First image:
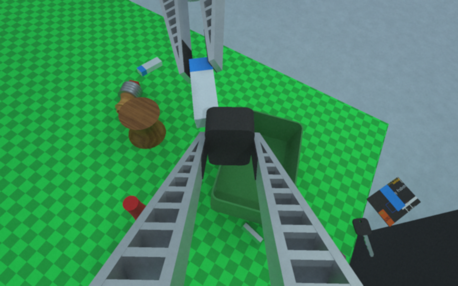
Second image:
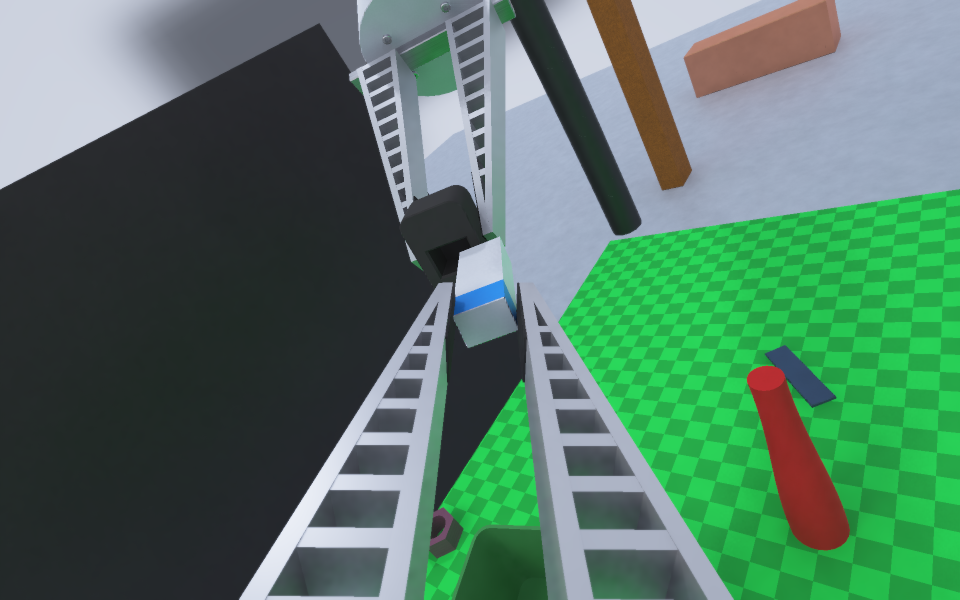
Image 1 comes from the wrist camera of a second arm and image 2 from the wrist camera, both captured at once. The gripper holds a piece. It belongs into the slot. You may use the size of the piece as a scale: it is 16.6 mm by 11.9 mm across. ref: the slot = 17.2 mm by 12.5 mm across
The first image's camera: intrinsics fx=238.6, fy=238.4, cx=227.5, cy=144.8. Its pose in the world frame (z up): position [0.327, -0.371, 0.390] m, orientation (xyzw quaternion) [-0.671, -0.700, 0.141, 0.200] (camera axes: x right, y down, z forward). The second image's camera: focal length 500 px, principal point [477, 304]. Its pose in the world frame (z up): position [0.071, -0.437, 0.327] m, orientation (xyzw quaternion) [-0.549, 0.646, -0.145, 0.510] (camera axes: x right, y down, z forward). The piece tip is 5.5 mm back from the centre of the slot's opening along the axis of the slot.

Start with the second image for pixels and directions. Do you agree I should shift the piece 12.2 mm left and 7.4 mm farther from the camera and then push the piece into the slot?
Not yet. Swing the piece's rear end 4° left and 9° farther from the camera, pivoting on its leading end. Then make that move, and push it straight in.
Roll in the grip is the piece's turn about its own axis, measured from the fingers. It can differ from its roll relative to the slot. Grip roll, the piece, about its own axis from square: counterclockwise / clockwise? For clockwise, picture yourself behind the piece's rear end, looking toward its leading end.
Counterclockwise
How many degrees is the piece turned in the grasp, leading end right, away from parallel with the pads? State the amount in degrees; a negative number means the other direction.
0
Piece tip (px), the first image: [207, 122]
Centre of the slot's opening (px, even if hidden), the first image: [228, 128]
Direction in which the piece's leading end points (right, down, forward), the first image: [0.13, 0.91, -0.40]
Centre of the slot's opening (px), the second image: [453, 258]
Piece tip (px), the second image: [485, 257]
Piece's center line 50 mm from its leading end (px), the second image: [485, 320]
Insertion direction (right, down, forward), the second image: [0.11, -0.58, 0.81]
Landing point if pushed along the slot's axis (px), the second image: [487, 250]
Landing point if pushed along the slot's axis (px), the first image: [207, 129]
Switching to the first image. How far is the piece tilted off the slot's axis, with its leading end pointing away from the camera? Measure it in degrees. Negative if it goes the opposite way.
5
